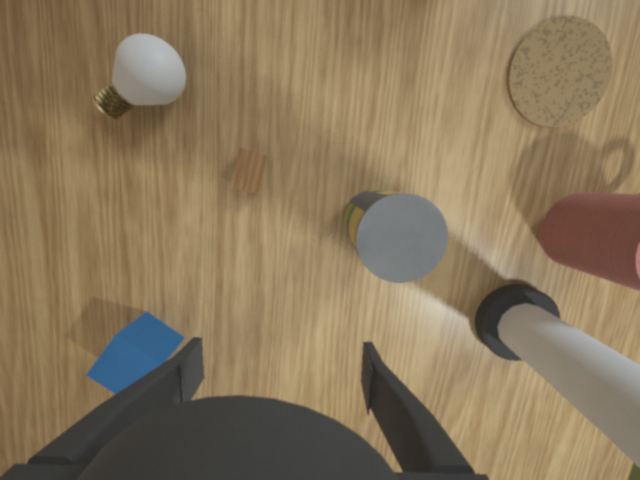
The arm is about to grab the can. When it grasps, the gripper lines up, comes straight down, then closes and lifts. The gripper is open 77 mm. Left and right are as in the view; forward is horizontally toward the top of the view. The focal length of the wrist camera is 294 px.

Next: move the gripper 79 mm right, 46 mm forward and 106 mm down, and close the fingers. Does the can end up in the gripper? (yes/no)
yes

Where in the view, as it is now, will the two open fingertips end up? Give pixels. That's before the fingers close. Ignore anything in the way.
(346, 230) and (441, 232)

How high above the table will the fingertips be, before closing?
95 mm
